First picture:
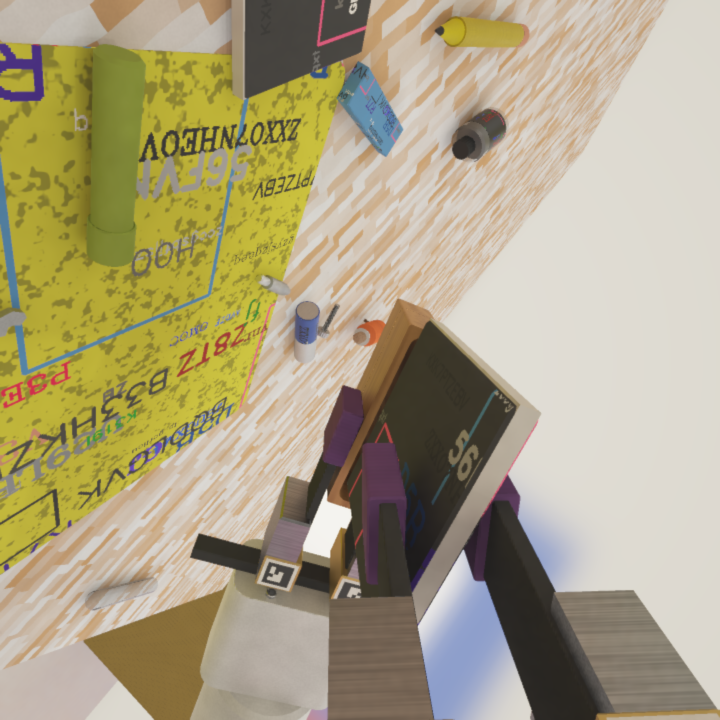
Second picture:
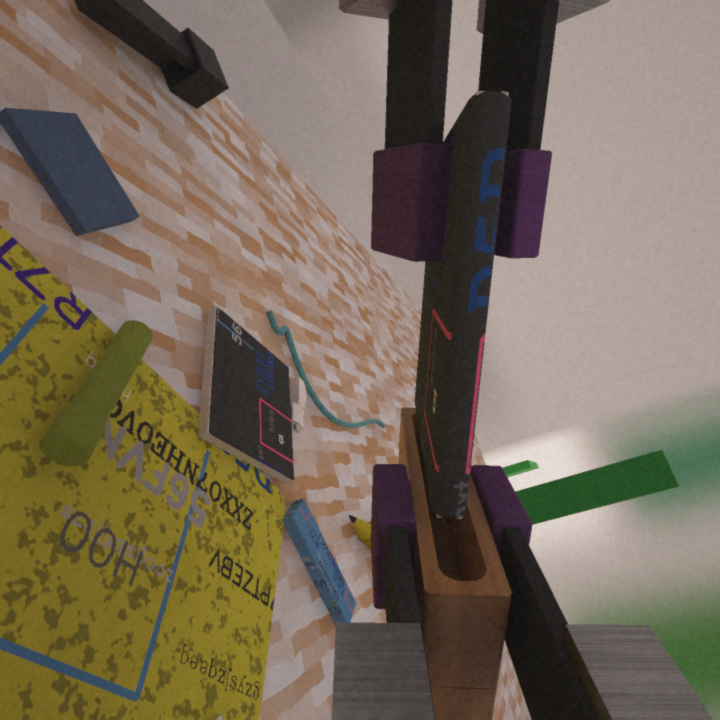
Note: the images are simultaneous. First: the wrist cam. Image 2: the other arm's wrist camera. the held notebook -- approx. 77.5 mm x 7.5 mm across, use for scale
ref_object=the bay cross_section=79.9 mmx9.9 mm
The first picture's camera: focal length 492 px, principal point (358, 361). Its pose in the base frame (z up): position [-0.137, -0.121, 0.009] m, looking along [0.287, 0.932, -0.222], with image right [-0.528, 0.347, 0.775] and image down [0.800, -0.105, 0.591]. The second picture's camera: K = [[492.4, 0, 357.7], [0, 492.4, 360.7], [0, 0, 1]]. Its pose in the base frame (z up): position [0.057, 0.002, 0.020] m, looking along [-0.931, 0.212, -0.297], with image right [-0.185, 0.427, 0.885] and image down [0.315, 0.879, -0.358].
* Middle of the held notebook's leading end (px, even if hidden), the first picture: (392, 408)
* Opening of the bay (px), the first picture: (383, 425)
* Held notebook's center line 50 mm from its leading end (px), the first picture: (418, 474)
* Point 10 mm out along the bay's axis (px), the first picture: (386, 437)
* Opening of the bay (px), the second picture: (439, 473)
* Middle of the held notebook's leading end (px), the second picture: (433, 445)
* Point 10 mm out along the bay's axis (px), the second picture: (442, 440)
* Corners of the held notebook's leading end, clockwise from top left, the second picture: (416, 402), (432, 403), (462, 518), (436, 516)
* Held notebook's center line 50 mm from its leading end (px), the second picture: (449, 272)
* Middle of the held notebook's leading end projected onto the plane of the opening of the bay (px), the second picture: (432, 455)
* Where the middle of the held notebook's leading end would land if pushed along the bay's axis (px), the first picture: (392, 405)

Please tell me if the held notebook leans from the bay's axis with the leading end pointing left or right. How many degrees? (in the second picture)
Left, 1°

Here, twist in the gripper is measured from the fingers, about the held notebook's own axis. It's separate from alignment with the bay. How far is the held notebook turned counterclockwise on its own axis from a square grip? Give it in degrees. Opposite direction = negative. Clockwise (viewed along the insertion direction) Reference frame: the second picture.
-24

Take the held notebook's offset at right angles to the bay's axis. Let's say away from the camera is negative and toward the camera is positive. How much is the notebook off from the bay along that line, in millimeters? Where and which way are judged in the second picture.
-9 mm

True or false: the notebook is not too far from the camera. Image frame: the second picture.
False

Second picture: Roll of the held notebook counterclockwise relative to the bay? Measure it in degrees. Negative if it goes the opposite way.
-2

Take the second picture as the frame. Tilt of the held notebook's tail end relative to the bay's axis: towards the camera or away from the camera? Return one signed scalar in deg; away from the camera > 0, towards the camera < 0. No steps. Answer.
4

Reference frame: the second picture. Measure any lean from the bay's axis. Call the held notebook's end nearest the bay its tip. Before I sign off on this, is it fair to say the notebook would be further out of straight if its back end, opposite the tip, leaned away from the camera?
Yes
